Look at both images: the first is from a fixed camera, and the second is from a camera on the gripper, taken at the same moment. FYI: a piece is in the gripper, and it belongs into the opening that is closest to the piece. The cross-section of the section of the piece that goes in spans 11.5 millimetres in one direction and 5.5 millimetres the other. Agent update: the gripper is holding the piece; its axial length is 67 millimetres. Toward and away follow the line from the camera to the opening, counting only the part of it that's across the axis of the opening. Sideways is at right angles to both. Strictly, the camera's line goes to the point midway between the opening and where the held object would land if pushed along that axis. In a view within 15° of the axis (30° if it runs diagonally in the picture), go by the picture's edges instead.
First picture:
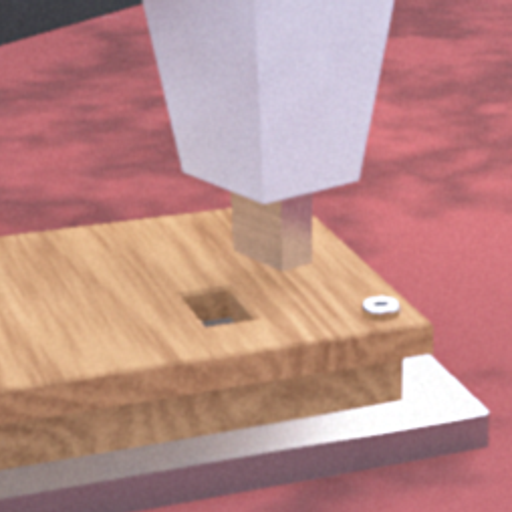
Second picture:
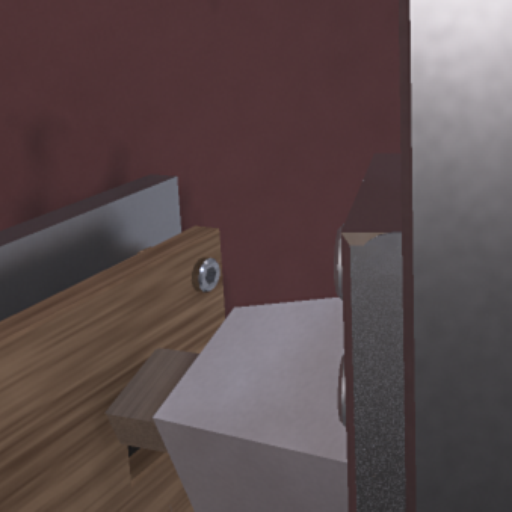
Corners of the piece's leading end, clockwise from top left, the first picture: [234, 251], [263, 243], [310, 263], [281, 271]
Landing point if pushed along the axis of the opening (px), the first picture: [273, 277]
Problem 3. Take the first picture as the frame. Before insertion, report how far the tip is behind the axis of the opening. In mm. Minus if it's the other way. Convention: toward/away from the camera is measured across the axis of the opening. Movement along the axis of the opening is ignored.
10.5
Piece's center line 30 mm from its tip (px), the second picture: [340, 427]
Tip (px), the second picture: [137, 394]
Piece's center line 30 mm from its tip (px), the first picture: [267, 49]
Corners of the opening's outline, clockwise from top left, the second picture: [129, 434], [189, 389], [192, 433], [133, 482]
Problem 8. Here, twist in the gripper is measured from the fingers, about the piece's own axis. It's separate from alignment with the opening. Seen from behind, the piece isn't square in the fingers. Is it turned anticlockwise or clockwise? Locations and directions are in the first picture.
anticlockwise
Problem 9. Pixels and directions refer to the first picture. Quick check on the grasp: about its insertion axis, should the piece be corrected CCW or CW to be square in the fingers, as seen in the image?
CW
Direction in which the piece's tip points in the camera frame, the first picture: [-0.03, 0.89, 0.45]
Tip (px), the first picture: [272, 257]
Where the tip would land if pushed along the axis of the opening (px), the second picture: [118, 390]
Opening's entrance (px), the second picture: [162, 433]
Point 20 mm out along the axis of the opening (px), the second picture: [284, 458]
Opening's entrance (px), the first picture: [217, 305]
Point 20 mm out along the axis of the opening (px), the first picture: [209, 166]
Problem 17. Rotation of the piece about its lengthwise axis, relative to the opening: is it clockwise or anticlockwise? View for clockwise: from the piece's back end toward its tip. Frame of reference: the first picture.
Anticlockwise
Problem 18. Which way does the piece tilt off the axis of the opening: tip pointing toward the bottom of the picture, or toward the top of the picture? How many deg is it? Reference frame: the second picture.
Down, 1°
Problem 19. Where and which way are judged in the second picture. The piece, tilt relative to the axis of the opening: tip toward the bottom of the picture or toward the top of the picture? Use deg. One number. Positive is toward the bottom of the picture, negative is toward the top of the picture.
1
